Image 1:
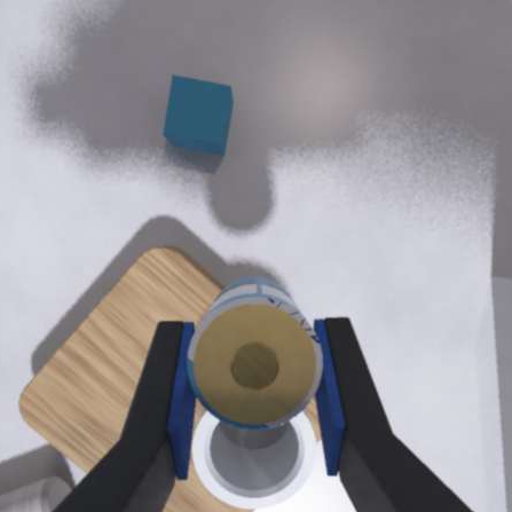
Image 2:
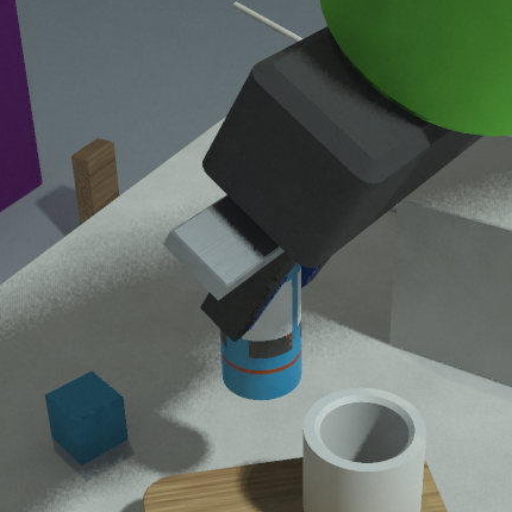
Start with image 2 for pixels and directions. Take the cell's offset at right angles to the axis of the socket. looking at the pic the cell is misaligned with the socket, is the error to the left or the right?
to the left

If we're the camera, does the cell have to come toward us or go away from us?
toward us

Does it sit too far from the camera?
Yes.

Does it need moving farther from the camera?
No.
